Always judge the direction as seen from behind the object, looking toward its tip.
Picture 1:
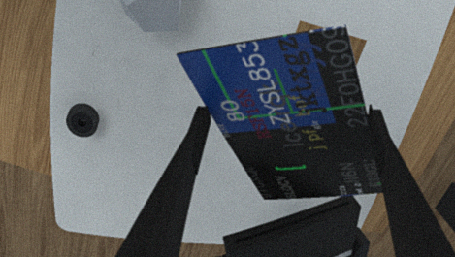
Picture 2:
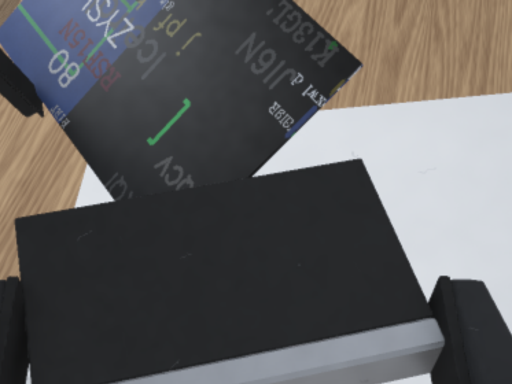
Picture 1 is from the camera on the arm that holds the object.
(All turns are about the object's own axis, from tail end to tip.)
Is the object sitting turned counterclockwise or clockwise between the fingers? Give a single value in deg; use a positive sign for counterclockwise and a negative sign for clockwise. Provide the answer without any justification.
-7
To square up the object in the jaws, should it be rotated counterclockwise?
yes
